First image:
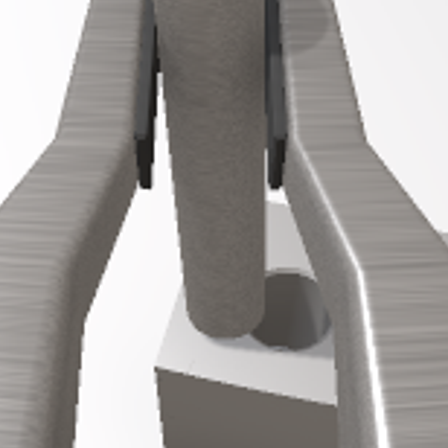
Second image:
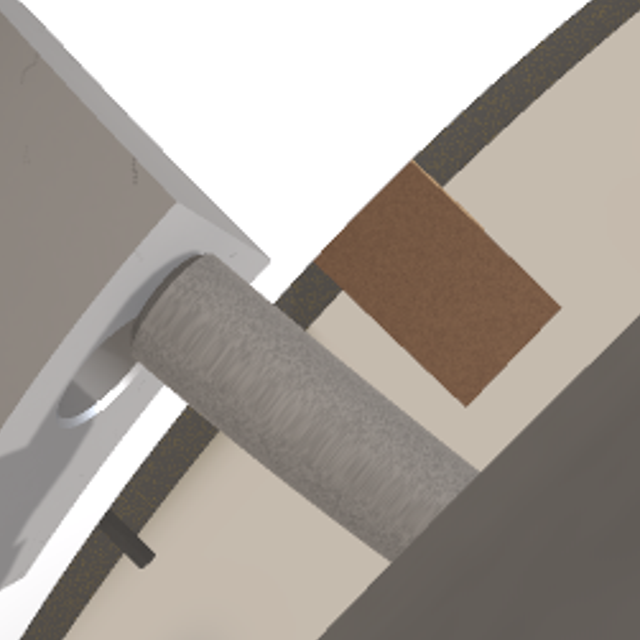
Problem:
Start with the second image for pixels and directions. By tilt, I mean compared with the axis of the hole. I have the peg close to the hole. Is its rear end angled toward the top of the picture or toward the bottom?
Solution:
Top
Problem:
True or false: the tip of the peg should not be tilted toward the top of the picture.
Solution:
False
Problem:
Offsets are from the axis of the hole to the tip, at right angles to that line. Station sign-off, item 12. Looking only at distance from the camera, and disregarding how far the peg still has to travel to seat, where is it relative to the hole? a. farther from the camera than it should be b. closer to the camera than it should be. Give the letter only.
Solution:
b
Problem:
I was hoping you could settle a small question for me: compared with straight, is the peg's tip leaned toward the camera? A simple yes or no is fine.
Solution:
Yes
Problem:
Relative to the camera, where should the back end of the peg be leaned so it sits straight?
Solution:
Toward the camera
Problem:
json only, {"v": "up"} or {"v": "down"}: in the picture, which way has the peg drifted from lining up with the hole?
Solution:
{"v": "up"}
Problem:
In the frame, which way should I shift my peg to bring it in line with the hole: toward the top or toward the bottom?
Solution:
bottom
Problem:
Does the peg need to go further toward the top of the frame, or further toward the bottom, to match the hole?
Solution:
Further toward the bottom
